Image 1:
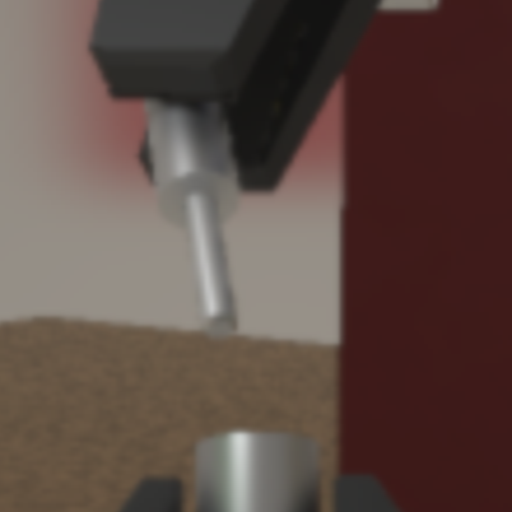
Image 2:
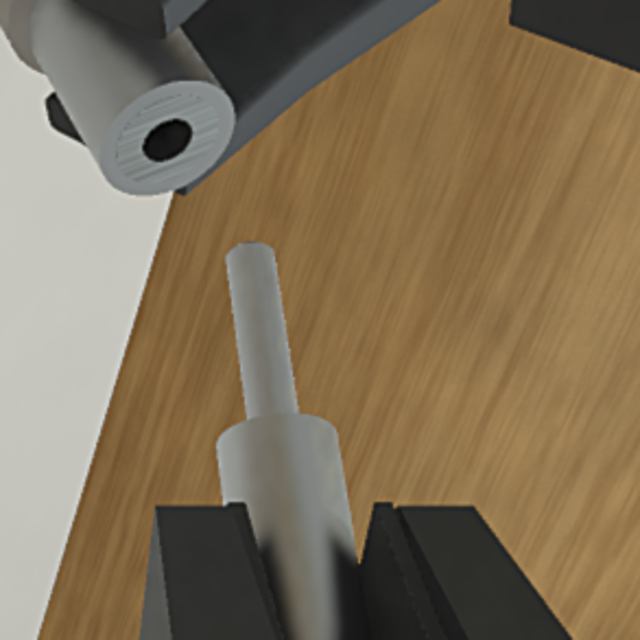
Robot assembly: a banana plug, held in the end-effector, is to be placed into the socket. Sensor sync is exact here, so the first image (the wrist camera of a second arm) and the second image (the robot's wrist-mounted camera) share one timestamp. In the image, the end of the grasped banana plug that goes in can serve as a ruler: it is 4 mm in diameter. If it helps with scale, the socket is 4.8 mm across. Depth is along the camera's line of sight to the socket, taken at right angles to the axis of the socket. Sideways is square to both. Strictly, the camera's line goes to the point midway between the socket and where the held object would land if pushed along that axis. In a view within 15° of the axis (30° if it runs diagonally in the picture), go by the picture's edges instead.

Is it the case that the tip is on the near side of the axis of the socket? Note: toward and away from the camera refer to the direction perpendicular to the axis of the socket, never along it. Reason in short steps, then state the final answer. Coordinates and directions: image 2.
Image 2: tip at (249, 250), socket at (167, 140)
Image 1: tip at (220, 330), socket at (257, 446)
Let g be the gap along the axis, d the offset away from image 2's camera, and s the offset to the right in image 2
s ≈ 0.8 mm
In image 2 it looks 11.5 mm out along the axis: 0.73 g + 0.69 d = 11.5
In image 1 it looks -3.8 mm across the axis (right is positive): -0.95 d + 0.3 s = -3.8
Solving: g = 11.7 mm, d = 4.3 mm
Answer: no

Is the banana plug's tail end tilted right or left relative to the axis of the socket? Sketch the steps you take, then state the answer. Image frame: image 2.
Tip at (249, 250)
30 mm back along its center line: (297, 586)
If it were straight, that would be at (429, 530)
The difference has a component of 142.8 px left
At about 14.01 px/mm, that's 142.8 / 14.01 = 10.2 mm
Its tail end leans asin(10.2 / 30) = 20° that way, so its tip points right
Answer: left

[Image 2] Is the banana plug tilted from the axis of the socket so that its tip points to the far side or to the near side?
near side

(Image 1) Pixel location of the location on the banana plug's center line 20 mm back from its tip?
(197, 188)

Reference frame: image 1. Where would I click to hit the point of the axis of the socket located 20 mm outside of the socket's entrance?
(256, 263)

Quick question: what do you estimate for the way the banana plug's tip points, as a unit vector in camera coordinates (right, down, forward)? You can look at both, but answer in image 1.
[0.15, 0.85, -0.50]

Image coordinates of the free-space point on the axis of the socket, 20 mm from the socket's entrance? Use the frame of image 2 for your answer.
(266, 296)

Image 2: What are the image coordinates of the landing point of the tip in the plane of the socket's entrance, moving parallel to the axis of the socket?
(192, 162)

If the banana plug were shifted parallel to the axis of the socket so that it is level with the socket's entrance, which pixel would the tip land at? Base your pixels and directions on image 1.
(220, 442)

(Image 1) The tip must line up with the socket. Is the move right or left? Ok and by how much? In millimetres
right, 3.8 mm
